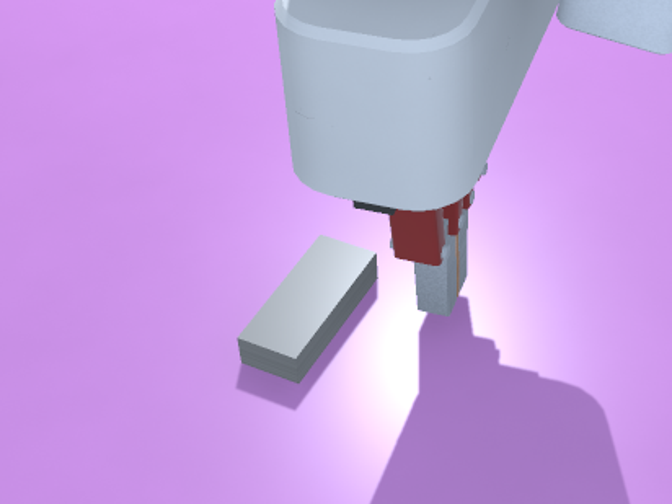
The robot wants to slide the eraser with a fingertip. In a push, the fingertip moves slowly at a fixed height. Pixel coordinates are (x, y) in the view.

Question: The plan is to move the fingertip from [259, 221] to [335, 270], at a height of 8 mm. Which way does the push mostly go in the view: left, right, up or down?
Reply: right

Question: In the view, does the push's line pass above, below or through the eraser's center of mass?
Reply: Above it

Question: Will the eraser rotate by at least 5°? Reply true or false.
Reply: true
